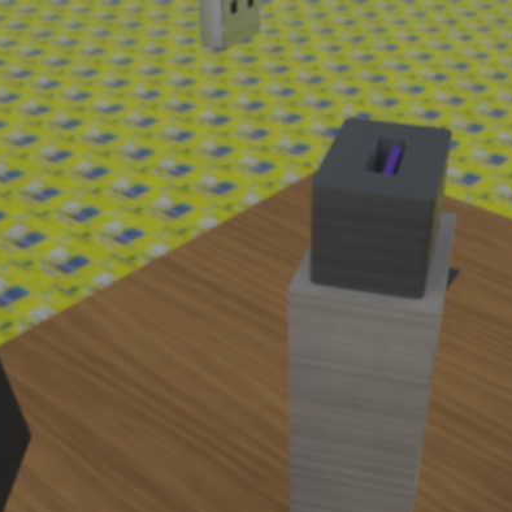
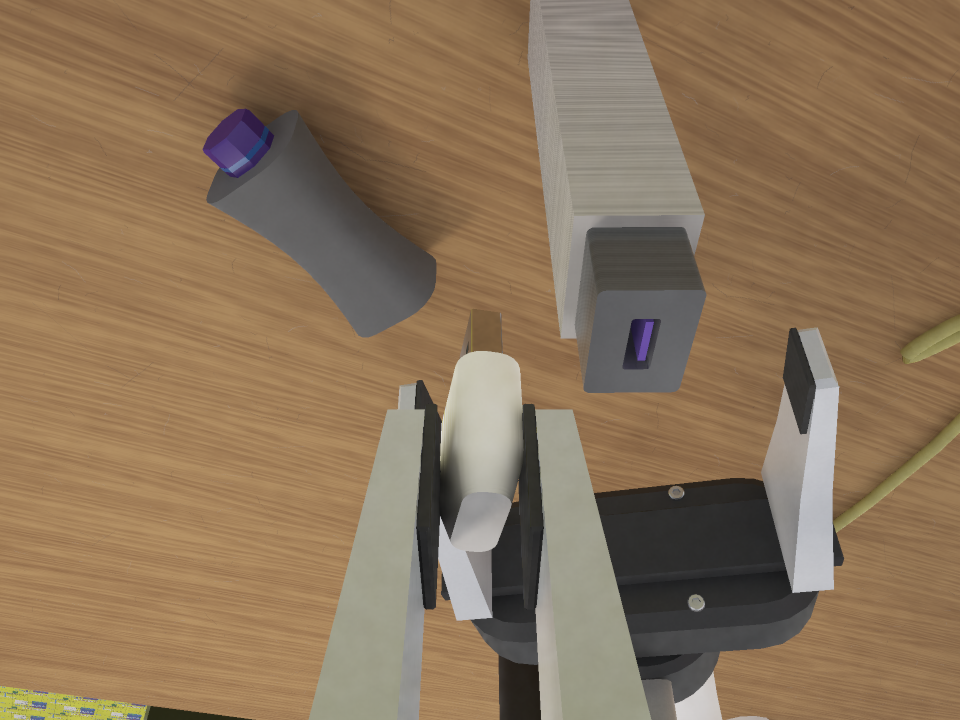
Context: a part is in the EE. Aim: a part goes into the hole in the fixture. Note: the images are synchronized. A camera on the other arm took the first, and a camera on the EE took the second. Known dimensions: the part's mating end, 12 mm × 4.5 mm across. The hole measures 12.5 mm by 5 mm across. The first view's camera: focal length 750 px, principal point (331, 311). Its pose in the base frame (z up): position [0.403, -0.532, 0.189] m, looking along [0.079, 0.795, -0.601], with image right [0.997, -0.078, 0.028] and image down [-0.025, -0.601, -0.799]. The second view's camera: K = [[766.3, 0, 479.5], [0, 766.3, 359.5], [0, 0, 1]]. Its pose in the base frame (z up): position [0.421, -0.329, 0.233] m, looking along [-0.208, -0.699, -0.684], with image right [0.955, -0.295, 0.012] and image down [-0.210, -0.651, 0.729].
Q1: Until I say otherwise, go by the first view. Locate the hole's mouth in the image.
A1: (386, 155)
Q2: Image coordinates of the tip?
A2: (231, 39)
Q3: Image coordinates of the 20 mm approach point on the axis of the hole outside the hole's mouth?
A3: (396, 18)
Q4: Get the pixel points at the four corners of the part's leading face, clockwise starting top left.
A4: (199, 46), (237, 29), (261, 33), (224, 50)
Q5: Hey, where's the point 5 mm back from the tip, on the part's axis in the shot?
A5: (230, 7)
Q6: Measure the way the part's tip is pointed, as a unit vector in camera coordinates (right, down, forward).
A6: [-0.03, 0.83, 0.56]
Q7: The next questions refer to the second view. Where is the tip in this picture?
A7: (478, 339)
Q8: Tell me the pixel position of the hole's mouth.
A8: (641, 345)
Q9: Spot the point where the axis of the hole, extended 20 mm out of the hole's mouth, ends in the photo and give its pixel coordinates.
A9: (661, 437)
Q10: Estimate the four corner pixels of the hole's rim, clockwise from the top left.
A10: (631, 319), (661, 318), (649, 369), (621, 369)
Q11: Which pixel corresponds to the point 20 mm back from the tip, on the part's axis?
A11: (479, 440)
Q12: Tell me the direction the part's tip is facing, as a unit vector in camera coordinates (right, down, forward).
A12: [-0.01, -0.69, 0.72]
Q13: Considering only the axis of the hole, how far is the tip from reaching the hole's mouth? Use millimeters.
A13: 10.8 mm
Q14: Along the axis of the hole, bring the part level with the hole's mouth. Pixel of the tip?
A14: (478, 291)
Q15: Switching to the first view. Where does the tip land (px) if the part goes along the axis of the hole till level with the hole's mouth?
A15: (234, 104)
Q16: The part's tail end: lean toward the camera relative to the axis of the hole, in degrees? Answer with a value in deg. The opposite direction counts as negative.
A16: -3
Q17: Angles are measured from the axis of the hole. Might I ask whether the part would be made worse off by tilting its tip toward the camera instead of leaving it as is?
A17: Yes
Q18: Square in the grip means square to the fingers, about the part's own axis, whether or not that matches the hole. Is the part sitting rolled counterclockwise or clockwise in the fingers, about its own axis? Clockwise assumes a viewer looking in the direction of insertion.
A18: clockwise
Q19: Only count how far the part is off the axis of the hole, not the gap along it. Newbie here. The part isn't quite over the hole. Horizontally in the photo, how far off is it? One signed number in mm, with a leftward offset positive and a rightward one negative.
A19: +24.3 mm
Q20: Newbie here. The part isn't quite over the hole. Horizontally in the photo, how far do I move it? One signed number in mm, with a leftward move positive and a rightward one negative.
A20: -24.3 mm
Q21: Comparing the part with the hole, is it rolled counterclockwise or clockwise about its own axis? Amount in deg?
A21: clockwise, 11°
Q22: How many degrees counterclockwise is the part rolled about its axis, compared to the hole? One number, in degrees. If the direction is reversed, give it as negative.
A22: -11
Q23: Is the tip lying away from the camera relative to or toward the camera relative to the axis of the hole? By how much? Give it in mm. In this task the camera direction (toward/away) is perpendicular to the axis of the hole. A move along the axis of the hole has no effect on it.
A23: away, 19.1 mm
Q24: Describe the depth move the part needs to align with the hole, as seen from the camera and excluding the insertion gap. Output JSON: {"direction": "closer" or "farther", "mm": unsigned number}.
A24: {"direction": "closer", "mm": 19.1}
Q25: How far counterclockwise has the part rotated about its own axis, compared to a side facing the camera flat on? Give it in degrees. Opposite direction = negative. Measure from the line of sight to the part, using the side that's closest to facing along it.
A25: -31
